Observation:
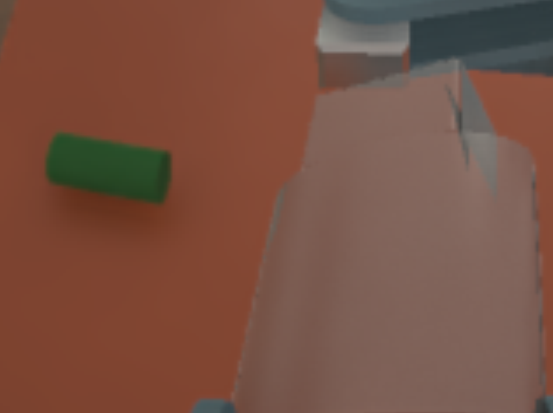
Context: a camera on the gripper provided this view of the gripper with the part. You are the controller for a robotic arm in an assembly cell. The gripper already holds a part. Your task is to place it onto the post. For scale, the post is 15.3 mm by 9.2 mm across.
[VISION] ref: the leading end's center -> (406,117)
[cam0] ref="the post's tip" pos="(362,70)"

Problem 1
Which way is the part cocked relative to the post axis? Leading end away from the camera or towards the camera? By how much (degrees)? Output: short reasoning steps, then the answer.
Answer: If it were straight, the part would be seen about 36° from end-on
It's seen about 43° from end-on
Its tail end leans 43 - 36 = 7° away from the camera, so its leading end points towards the camera
=> Towards, 7°
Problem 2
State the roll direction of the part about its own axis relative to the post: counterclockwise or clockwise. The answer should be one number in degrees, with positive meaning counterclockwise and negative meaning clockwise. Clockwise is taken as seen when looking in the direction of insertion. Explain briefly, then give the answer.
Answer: Across its leading end, its midline runs from (337,134) to (479,97)
Matched to the post, that would run from (330,113) to (484,119)
So it's rolled about 22° counterclockwise
=> 22
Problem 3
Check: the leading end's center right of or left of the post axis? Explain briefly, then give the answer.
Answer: Leading end at (406,117), post at (362,70)
Gap along the axis ≈ 13.5 mm
Pushed straight on, it lands at (407,69)
Its miss has a component of 44.3 px right
Scale that way ≈ 5.99 px/mm
Offset = 44.3 / 5.99 = 7.4 mm
=> Right
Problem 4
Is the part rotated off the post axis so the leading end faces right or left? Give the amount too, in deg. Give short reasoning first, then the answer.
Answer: Leading end at (406,117)
30 mm back along its center line: (392,273)
If it were straight, that would be at (405,255)
The difference has a component of 10.9 px left
At about 7.79 px/mm, that's 10.9 / 7.79 = 1.4 mm
Its tail end leans asin(1.4 / 30) = 3° that way, so its leading end points right
=> Right, 3°
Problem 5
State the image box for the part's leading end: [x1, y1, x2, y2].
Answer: [312, 55, 498, 171]
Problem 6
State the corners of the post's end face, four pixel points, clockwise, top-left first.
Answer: (322,52), (402,53), (401,88), (324,87)
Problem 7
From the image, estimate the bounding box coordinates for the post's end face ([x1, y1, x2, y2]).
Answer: [322, 52, 402, 88]
